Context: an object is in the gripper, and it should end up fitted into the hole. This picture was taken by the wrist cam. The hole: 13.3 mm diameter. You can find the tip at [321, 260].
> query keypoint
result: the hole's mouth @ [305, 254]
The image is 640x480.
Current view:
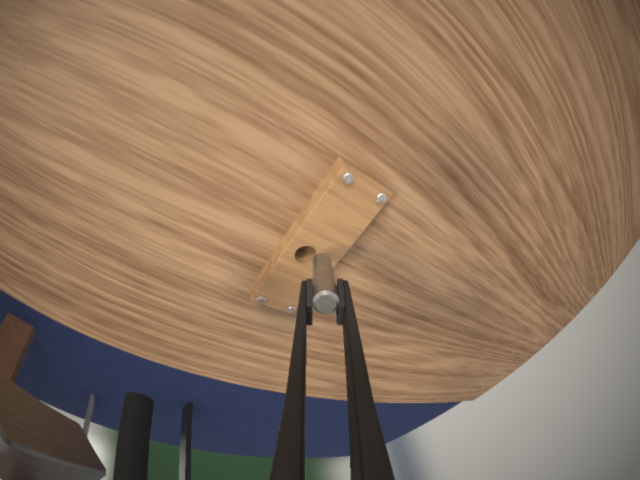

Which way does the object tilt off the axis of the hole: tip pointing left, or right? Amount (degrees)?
4° right

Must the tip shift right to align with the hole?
No

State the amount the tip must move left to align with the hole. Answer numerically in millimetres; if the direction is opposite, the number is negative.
8.1

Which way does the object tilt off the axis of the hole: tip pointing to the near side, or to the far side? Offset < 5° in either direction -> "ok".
Far side

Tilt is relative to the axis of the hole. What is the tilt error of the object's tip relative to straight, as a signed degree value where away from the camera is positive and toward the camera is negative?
+24°

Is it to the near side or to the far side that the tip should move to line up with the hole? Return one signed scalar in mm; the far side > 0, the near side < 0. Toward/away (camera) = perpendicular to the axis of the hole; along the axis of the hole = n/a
3.0

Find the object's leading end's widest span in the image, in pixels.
14

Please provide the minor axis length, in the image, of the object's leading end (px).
13

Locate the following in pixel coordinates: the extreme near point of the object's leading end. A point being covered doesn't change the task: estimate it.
[320, 254]

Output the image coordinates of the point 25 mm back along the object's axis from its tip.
[323, 277]

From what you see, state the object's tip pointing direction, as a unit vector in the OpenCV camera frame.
[-0.01, -0.21, 0.98]

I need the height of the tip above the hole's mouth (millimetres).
12.2

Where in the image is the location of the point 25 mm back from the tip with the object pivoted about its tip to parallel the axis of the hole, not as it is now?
[331, 293]

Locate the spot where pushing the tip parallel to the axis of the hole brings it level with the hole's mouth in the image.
[318, 247]
